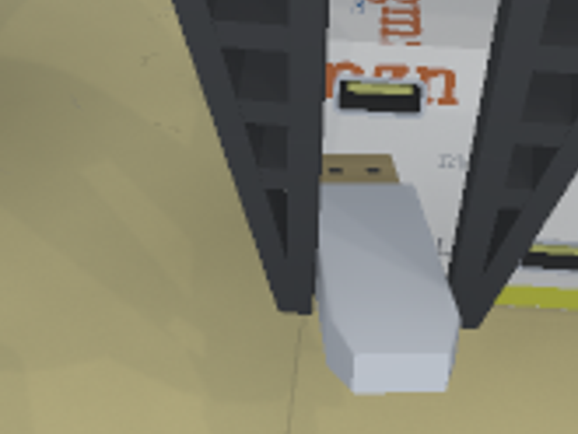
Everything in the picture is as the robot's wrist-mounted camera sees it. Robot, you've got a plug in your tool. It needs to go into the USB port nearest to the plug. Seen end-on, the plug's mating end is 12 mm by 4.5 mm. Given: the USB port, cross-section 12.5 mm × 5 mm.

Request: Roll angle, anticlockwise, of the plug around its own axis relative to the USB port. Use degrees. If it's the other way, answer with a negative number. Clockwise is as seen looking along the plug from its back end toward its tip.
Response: 0.0

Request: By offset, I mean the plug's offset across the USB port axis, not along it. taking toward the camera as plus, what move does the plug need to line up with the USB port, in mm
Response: +3 mm

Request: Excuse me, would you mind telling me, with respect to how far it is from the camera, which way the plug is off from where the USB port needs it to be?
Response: Too far from the camera

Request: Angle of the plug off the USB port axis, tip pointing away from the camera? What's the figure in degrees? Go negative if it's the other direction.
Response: 5.6

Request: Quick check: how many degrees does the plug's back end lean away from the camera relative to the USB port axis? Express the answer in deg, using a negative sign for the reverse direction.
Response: -5.6

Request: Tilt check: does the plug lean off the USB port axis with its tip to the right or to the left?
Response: Left

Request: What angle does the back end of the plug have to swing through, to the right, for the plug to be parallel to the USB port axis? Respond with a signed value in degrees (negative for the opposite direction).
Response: -7.8

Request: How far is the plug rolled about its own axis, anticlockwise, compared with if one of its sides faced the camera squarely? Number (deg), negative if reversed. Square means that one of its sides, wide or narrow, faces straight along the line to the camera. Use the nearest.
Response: -16.4

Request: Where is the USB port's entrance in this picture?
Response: [379, 97]

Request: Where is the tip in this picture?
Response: [348, 167]

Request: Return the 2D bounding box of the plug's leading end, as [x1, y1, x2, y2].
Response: [306, 152, 391, 181]

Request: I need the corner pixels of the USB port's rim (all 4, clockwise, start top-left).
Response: [339, 79], [422, 85], [419, 114], [337, 109]

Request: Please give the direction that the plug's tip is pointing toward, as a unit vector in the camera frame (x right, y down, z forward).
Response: [-0.07, -0.56, 0.82]

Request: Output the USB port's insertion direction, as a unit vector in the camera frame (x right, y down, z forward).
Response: [0.06, -0.64, 0.77]

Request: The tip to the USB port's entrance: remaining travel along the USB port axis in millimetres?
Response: 15 mm

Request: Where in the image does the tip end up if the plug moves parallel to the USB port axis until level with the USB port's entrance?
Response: [351, 115]

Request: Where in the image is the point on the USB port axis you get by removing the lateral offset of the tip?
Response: [379, 148]
